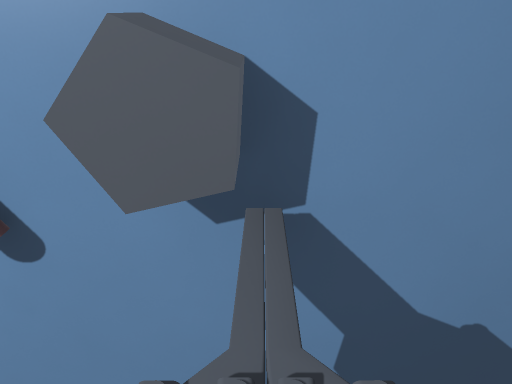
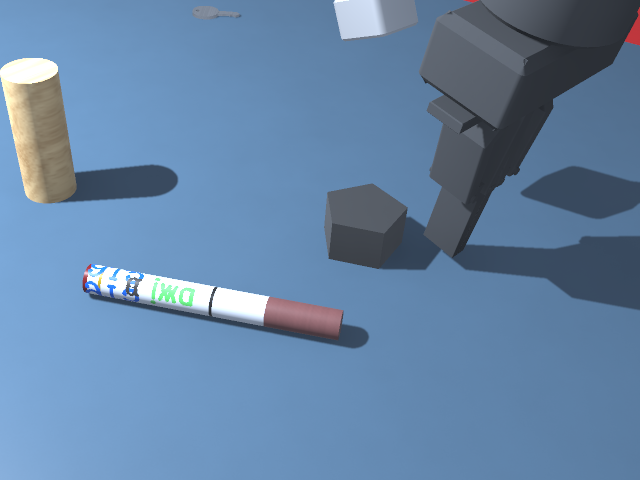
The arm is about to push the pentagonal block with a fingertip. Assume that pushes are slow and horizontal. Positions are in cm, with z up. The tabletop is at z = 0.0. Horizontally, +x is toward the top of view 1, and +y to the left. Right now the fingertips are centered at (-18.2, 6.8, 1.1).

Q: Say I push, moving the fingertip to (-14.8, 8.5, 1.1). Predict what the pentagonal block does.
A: It slides, and turns counterclockwise by about 20° (seen from above).

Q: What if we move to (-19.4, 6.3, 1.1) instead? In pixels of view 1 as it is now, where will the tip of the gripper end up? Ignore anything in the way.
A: (279, 267)

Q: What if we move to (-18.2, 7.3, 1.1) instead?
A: (248, 235)

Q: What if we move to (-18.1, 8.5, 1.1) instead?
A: (211, 232)
